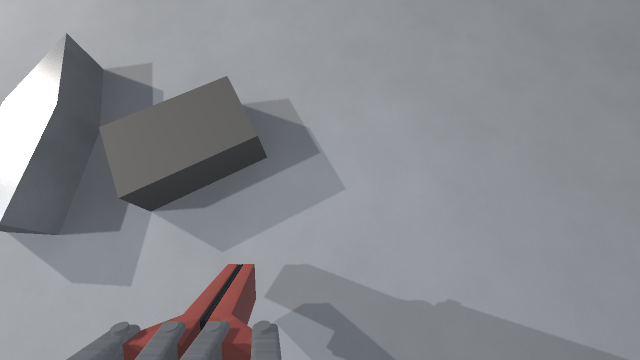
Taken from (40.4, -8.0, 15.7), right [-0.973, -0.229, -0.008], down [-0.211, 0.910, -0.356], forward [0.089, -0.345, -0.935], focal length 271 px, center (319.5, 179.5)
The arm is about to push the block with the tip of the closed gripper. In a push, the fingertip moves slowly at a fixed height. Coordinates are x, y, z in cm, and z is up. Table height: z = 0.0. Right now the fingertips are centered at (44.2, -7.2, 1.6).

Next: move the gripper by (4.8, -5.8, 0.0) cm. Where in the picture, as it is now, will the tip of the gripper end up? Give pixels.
(195, 157)

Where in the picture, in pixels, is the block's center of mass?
(189, 143)

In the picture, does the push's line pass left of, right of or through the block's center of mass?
Through it

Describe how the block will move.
It slides along with almost no turn.

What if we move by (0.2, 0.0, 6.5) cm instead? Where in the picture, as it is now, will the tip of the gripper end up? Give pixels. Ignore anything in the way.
(165, 278)

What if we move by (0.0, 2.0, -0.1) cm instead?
(227, 327)

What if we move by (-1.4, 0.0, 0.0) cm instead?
(268, 288)

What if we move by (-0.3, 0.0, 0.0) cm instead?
(246, 283)

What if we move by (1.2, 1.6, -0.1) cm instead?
(207, 310)

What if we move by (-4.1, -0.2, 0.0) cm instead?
(324, 297)
